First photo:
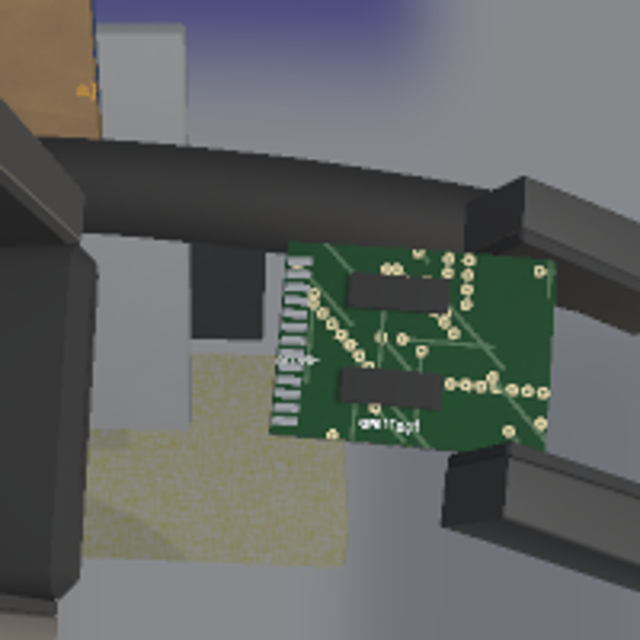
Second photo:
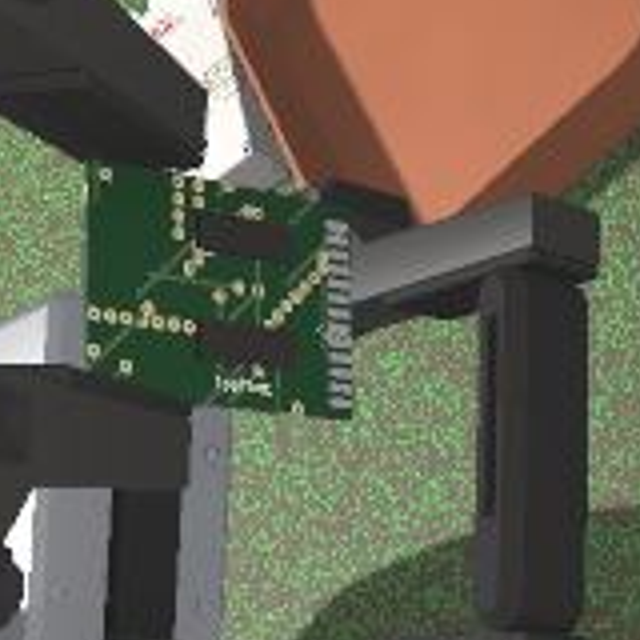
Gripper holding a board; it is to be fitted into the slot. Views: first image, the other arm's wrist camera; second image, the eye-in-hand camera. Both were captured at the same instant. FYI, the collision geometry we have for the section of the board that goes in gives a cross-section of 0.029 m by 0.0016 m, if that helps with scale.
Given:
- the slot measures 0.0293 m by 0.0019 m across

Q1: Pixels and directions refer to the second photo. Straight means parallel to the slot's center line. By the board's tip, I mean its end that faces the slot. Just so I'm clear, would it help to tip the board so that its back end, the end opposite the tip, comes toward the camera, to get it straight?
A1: Yes
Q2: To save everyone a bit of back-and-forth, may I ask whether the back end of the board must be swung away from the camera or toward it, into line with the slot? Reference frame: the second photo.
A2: Toward
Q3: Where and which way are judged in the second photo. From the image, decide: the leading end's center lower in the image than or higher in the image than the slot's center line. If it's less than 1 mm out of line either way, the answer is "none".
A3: higher
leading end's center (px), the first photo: (279, 337)
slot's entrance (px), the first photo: (87, 393)
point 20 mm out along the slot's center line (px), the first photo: (220, 395)
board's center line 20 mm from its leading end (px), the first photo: (415, 347)
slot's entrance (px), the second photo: (490, 414)
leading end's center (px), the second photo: (348, 313)
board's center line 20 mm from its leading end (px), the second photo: (222, 293)
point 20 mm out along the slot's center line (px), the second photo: (387, 391)
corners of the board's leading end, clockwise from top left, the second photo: (342, 210), (349, 207), (354, 419), (347, 421)
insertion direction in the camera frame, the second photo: [0.82, 0.13, 0.56]
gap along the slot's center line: 2.81 cm
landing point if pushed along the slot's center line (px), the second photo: (496, 351)
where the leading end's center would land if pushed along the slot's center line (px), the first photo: (92, 335)
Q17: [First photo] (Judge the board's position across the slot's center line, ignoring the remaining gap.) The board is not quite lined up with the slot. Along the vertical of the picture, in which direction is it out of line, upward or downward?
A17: Upward
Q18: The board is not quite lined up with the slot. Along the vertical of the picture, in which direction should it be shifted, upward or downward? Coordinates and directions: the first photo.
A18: Downward
